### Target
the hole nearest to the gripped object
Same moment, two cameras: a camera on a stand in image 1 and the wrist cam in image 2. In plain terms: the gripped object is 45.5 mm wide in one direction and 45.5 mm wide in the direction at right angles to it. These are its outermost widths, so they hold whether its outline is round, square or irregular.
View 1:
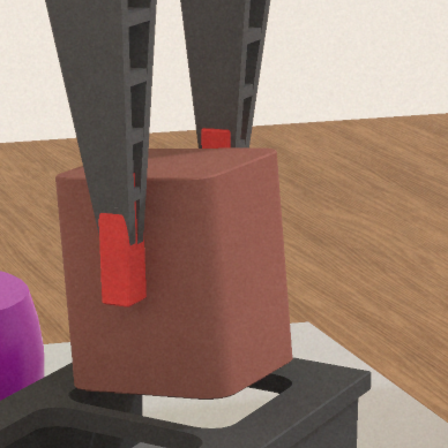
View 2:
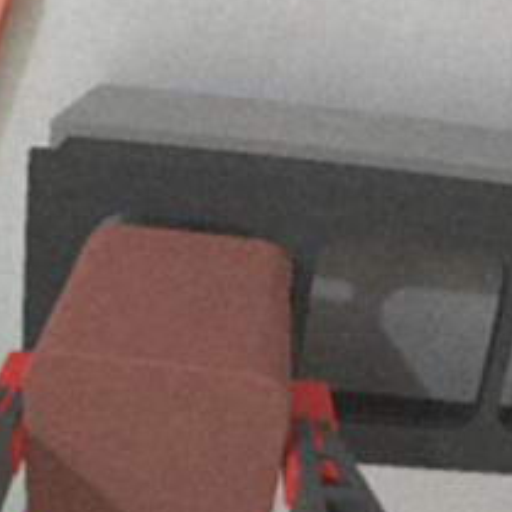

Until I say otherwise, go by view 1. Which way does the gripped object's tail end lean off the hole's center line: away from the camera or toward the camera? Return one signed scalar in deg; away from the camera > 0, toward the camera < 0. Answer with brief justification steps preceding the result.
Leading end at (184, 372)
50 mm back along its center line: (168, 185)
If it were straight, that would be at (186, 187)
The difference has a component of 3.4 px away from the camera
At about 0.92 px/mm, that's 3.4 / 0.92 = 3.7 mm
Its tail end leans asin(3.7 / 50) = 4° that way, so its leading end points toward the camera
Final answer: 4
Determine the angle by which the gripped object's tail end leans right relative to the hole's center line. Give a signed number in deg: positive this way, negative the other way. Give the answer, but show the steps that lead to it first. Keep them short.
Leading end at (184, 372)
50 mm back along its center line: (168, 185)
If it were straight, that would be at (186, 187)
The difference has a component of 18.0 px left
At about 3.93 px/mm, that's 18.0 / 3.93 = 4.6 mm
Its tail end leans asin(4.6 / 50) = 5° that way, so its leading end points right
Final answer: -5
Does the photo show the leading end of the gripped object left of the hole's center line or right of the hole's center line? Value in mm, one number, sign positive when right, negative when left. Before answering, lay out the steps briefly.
Leading end at (184, 372), hole at (180, 388)
Gap along the axis ≈ 4.1 mm
Pushed straight in, it lands at (183, 387)
Its miss has a component of 3.2 px right
Scale that way ≈ 3.87 px/mm
Offset = 3.2 / 3.87 = 0.8 mm
Final answer: 0.8
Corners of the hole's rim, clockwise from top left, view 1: (57, 398), (144, 350), (301, 379), (222, 432)
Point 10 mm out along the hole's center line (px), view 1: (181, 352)
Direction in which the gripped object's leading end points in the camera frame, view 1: [0.10, 0.98, 0.14]
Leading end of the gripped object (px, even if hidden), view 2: (181, 322)
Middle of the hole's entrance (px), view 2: (186, 317)
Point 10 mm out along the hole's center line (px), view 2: (184, 333)
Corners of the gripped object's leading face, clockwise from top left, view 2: (89, 222), (290, 244), (265, 412), (83, 390)
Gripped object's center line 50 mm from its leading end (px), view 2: (153, 452)
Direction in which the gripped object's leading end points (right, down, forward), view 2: [0.11, -0.42, 0.90]
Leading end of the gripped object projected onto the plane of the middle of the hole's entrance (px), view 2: (182, 315)
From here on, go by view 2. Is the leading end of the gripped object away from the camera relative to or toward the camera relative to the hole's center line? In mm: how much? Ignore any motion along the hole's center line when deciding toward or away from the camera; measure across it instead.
Toward, 0.3 mm
